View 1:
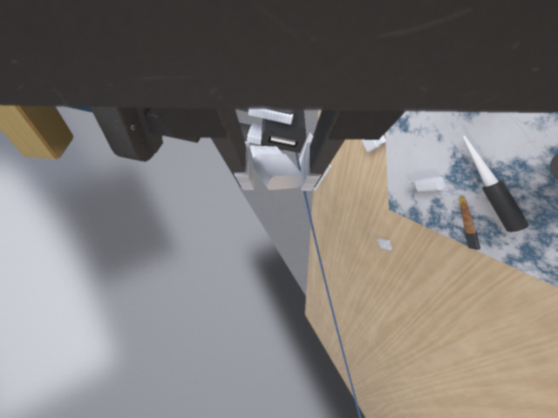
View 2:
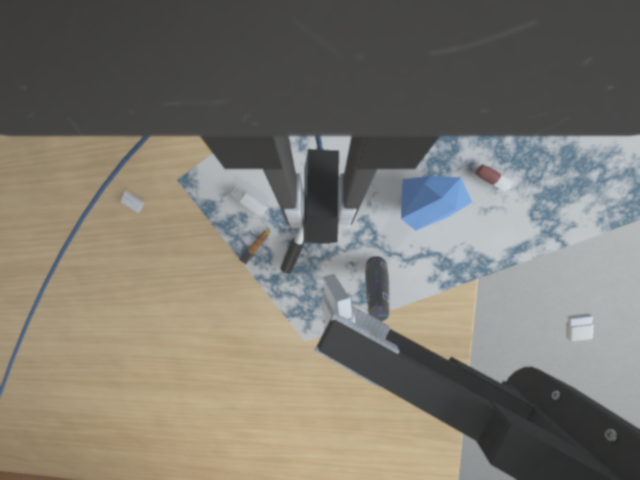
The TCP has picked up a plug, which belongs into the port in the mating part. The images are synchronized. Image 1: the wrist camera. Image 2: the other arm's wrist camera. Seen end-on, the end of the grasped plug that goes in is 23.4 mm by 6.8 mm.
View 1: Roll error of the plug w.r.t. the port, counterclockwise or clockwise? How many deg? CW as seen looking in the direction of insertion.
clockwise, 8 degrees
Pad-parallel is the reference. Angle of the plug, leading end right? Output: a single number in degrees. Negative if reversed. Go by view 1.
-28
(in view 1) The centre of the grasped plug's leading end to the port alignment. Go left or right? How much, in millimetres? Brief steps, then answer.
Leading end at (261, 150), port at (283, 142)
Gap along the axis ≈ 21.8 mm
Pushed straight in, it lands at (263, 130)
Its miss has a component of 20.3 px left
Scale that way ≈ 1.32 px/mm
Offset = 20.3 / 1.32 = 15.4 mm
Answer: right, 15.4 mm
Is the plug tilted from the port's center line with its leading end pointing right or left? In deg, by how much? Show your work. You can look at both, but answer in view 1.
Leading end at (261, 150)
30 mm back along its center line: (282, 177)
If it were straight, that would be at (259, 183)
The difference has a component of 22.9 px right
At about 1.6 px/mm, that's 22.9 / 1.6 = 14.3 mm
Its rear end leans asin(14.3 / 30) = 28° that way, so its leading end points left
Answer: left, 28 degrees
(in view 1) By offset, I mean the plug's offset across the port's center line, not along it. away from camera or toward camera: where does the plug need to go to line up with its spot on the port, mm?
away from camera, 10.4 mm
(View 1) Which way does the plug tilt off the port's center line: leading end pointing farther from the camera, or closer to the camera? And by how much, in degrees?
farther, 5 degrees
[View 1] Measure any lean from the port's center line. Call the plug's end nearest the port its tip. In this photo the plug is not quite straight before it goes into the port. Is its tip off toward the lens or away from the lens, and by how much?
Away from the lens, 5°
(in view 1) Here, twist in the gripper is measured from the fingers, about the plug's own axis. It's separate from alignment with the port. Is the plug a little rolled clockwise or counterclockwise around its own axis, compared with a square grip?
clockwise
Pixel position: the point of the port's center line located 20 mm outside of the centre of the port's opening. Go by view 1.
(283, 160)
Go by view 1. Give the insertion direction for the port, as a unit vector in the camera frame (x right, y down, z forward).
[0.01, -0.82, 0.58]
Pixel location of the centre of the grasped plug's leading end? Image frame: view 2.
(335, 286)
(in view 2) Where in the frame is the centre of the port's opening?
(318, 243)
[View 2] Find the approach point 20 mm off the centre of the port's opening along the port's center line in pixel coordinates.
(318, 279)
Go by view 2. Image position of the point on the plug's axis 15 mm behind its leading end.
(337, 310)
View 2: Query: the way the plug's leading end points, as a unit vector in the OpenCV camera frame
[-0.10, -0.90, -0.43]
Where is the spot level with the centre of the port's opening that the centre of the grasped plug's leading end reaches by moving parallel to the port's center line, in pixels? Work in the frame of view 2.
(336, 242)
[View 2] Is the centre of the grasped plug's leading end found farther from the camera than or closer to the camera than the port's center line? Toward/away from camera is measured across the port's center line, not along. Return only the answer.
closer
